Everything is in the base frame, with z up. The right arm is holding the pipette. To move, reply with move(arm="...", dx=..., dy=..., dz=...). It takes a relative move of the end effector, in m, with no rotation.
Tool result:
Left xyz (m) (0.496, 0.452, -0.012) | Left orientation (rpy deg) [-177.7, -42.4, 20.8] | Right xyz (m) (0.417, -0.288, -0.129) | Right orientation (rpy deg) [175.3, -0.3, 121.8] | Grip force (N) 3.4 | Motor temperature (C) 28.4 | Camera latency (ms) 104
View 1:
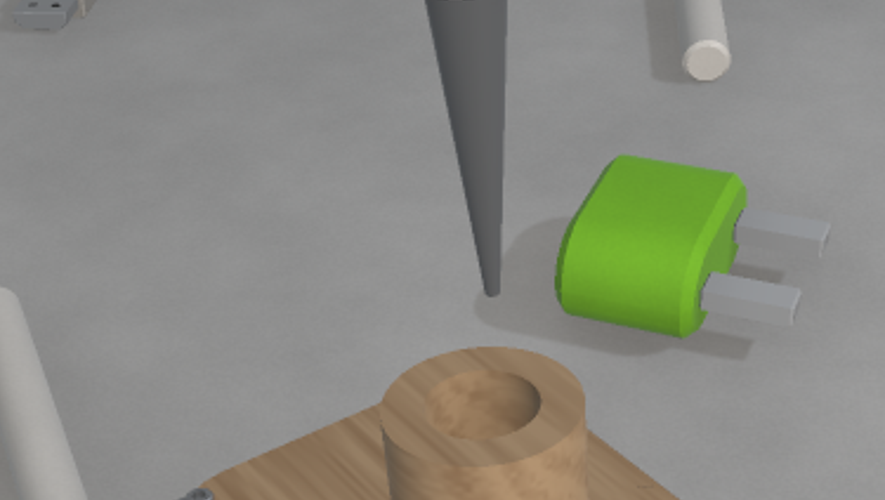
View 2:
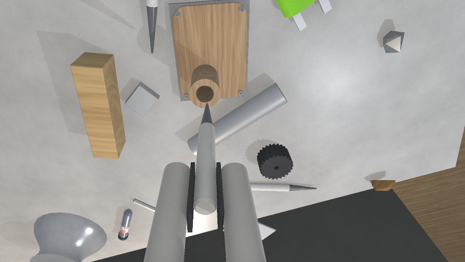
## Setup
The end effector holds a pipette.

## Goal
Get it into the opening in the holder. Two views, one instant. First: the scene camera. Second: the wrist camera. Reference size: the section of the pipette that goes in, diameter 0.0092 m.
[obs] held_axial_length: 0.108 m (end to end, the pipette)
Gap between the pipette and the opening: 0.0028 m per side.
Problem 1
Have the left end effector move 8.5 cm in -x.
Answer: move(arm="left", dx=-0.085, dy=0.000, dz=0.000)
